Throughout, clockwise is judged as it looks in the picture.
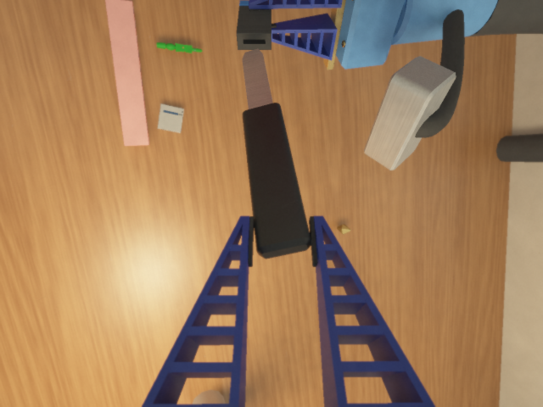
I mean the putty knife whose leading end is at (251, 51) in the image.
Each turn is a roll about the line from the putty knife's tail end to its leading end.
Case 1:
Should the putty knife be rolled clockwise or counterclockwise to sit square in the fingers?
clockwise
